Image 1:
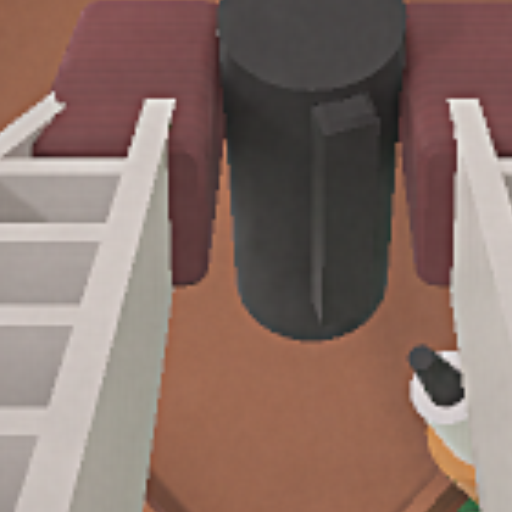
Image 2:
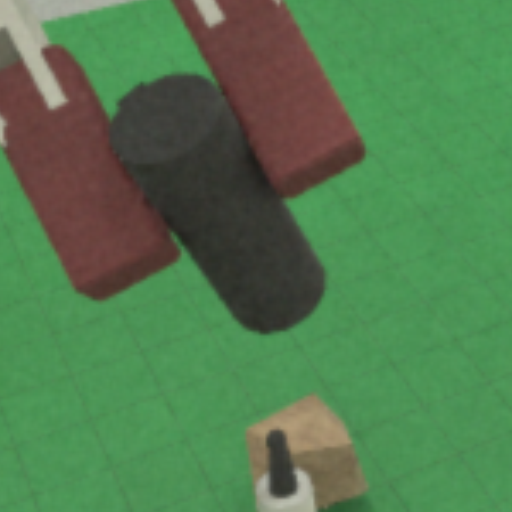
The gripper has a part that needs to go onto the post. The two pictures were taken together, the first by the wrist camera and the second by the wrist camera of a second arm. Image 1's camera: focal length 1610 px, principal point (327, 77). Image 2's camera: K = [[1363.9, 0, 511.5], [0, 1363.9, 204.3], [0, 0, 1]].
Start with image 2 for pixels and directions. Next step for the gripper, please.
Swing the part's top 16.3° right and 13.5° away from the camera, pivoting on its bottom. Shift the part 0.28 cm left and 0.06 cm toward the camera. Then push it straight on.
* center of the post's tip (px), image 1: (420, 357)
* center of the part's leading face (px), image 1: (311, 276)
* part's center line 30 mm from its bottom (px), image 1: (312, 43)
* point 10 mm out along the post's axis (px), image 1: (390, 322)
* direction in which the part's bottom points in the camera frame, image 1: [-0.01, 0.61, 0.79]
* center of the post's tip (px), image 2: (276, 435)
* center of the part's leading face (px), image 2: (278, 291)
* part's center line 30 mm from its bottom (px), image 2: (176, 134)
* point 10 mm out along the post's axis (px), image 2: (267, 378)
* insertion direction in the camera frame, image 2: [0.00, 0.81, 0.58]
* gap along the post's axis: 2.32 cm
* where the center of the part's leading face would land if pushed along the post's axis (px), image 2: (297, 428)
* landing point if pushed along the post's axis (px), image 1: (391, 361)
